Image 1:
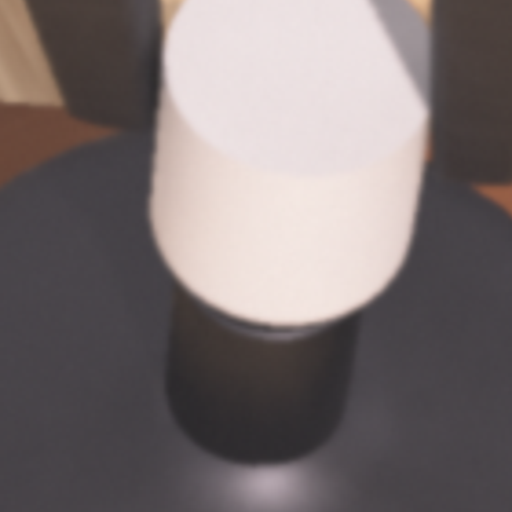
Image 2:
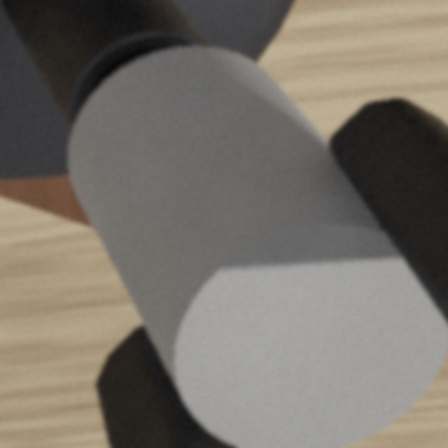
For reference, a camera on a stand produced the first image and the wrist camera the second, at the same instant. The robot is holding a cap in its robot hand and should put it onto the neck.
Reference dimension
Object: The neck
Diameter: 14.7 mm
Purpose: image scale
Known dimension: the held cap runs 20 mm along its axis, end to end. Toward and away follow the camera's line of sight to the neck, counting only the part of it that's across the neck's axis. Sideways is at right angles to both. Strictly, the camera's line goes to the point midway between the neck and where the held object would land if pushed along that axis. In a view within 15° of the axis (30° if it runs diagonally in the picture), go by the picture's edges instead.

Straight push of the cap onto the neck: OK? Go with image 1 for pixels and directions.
Yes. It's lined up and straight, so guide it straight on.
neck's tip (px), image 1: [273, 253]
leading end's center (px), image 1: [281, 215]
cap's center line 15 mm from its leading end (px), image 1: [296, 101]
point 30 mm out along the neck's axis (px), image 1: [303, 23]
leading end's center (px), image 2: [179, 144]
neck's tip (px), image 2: [151, 105]
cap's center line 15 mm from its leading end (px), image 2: [275, 287]
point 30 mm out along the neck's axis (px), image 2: [356, 411]
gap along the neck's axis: 5.3 mm
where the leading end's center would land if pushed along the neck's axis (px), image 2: [151, 103]
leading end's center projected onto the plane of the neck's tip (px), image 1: [276, 252]
